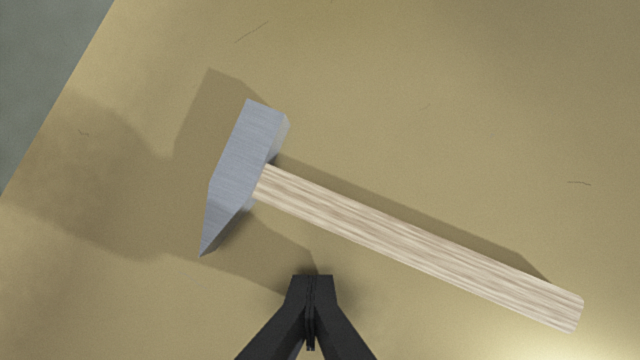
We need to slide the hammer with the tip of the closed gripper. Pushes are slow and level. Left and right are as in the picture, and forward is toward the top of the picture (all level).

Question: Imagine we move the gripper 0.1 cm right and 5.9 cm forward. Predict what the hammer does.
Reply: It slides, and turns counterclockwise by about 40° (seen from above).

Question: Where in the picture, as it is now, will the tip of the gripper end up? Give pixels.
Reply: [316, 172]

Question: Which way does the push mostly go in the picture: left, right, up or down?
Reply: up

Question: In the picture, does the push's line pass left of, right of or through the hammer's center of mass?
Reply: Right of it

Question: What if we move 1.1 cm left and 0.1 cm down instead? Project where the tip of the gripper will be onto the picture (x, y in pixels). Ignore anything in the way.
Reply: [292, 288]
